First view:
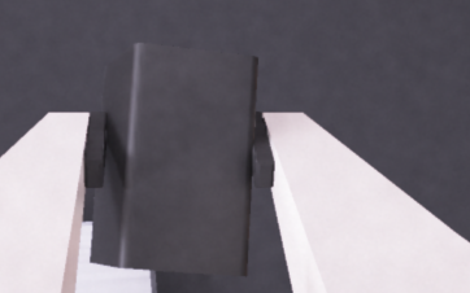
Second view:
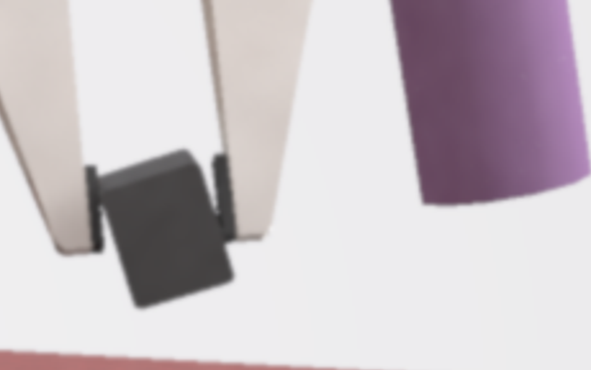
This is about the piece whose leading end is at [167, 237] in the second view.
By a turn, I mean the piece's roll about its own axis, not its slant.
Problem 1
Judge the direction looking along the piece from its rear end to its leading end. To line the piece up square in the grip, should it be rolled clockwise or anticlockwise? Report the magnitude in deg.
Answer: anticlockwise, 13.9°

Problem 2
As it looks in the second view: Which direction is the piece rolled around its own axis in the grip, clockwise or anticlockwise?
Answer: anticlockwise

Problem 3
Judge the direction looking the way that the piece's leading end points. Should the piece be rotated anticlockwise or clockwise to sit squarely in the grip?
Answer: anticlockwise
